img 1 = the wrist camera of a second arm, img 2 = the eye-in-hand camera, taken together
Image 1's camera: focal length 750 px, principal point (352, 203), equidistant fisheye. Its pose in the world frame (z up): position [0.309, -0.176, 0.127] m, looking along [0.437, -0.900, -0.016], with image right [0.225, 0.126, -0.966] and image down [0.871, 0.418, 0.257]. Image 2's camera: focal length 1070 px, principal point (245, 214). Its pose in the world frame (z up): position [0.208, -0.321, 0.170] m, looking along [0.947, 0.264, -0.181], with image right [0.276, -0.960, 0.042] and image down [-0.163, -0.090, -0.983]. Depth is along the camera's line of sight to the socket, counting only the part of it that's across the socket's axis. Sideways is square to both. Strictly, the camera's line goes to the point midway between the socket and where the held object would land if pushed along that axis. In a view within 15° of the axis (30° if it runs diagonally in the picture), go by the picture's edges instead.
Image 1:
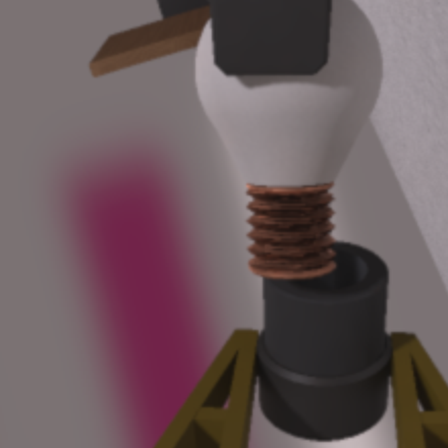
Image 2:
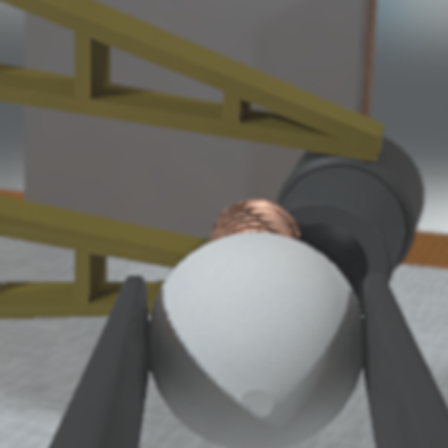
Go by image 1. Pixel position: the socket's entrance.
(325, 268)
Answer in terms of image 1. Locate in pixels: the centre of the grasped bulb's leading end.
(291, 269)
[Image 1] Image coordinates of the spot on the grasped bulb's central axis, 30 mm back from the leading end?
(288, 75)
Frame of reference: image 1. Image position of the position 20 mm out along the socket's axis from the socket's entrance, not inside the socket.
(328, 159)
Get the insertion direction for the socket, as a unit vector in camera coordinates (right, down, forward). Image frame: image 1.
[-0.03, 0.91, 0.42]
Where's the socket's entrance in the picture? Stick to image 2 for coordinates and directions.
(324, 263)
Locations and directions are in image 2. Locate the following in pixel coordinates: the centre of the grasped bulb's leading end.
(255, 237)
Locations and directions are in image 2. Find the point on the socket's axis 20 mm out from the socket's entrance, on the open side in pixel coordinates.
(294, 325)
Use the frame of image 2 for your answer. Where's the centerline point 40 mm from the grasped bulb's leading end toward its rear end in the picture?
(256, 379)
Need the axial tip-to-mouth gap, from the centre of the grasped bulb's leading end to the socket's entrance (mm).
5.7 mm
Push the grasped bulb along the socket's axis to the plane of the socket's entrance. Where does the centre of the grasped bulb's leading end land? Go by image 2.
(264, 222)
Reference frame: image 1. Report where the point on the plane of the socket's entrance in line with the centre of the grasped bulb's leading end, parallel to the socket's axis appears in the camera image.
(292, 299)
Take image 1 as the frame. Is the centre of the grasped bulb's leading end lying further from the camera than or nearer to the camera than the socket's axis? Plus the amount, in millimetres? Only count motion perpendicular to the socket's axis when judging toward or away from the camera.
nearer, 10.4 mm
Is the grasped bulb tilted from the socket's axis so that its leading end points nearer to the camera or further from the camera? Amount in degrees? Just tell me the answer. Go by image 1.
nearer, 16°
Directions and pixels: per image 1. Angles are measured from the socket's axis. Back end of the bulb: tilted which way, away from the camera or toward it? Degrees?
Away from the camera, 16°
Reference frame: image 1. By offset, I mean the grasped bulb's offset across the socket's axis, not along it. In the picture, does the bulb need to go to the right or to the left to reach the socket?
It needs to go to the right.
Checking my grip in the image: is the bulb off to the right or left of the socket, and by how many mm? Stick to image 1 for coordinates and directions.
Left, 5.6 mm
